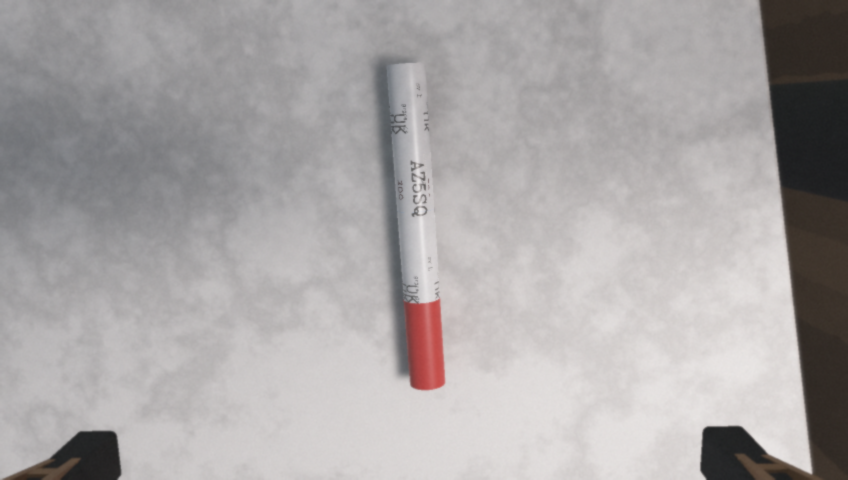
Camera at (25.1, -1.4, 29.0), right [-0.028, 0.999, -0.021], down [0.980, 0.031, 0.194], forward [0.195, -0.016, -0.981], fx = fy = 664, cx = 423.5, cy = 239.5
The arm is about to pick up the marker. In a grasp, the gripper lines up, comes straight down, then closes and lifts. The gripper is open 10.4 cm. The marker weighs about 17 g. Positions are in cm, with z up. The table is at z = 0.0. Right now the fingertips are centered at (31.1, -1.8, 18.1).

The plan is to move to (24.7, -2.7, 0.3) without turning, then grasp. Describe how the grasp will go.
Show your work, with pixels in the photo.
Open fingertips: (284, 99) and (530, 94)
Their height above the table: 0.3 cm
Way in: clear.
The fingers overlap it by 1.3 cm from their tips.
Width at the pads: 1.5 cm
Once gripped, the pads press on it head-on.
Weight: about 17 g
Center of mass: (417, 232), 5.7 cm horizontally from the middle of where it's gripped
The pads can hold that.
Answer: It's held firmly, and lifts cleanly.

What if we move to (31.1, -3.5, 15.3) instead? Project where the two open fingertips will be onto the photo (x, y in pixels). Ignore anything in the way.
(103, 385) and (571, 381)

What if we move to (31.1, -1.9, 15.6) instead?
(168, 395) and (649, 390)
